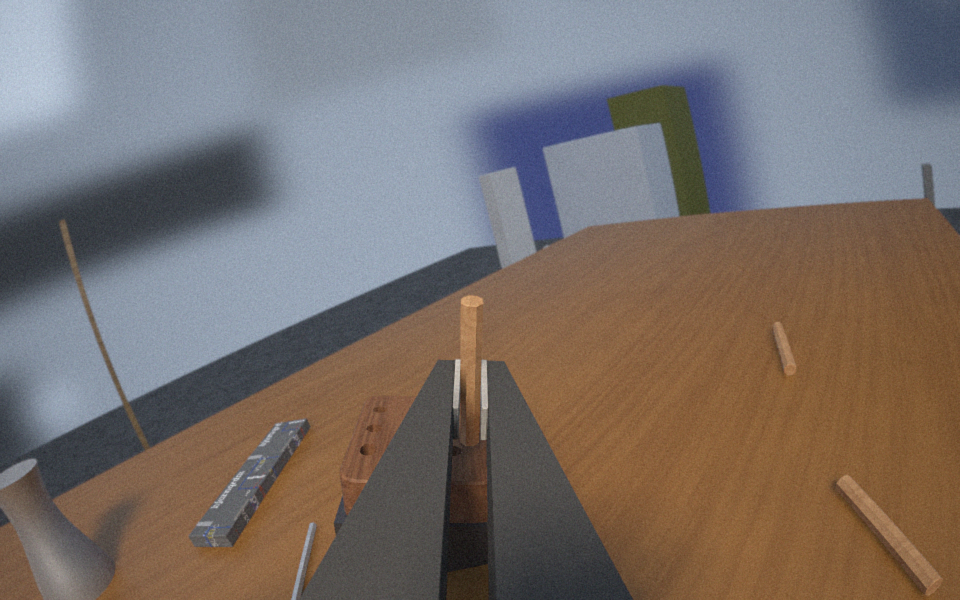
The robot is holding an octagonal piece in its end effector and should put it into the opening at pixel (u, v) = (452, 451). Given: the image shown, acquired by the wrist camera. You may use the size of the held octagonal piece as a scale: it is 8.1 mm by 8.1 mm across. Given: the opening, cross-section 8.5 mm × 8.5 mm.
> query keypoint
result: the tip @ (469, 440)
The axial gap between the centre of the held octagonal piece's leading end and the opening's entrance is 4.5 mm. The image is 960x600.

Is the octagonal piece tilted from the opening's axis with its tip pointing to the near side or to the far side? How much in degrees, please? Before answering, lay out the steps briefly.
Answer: If it were straight, the octagonal piece would be seen about 60° from end-on
It's seen about 45° from end-on
Its rear end leans 60 - 45 = 15° to the near side, so its tip points to the far side
Answer: Far side, 15°

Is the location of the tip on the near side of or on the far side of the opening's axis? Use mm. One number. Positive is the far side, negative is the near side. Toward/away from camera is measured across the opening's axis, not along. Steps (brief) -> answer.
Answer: Tip at (469, 440), opening at (452, 451)
Gap along the axis ≈ 4.5 mm
Pushed straight in, it lands at (469, 448)
Its miss has a component of 2.4 px to the far side
Scale that way ≈ 1.15 px/mm
Offset = 2.4 / 1.15 = 2.1 mm
Answer: 2.1

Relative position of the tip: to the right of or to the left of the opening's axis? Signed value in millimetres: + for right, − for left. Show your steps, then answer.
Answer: Tip at (469, 440), opening at (452, 451)
Gap along the axis ≈ 4.5 mm
Pushed straight in, it lands at (469, 448)
Its miss has a component of 17.5 px right
Scale that way ≈ 2.25 px/mm
Offset = 17.5 / 2.25 = 7.8 mm
Answer: 7.8

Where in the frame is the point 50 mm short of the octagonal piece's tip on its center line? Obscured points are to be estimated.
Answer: (471, 347)

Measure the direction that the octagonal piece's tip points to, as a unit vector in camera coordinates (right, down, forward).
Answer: [-0.02, 0.88, 0.47]

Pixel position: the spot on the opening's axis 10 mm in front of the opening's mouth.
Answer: (452, 431)

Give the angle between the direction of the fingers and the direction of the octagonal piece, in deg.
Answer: 90°

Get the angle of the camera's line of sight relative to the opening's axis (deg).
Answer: 59°
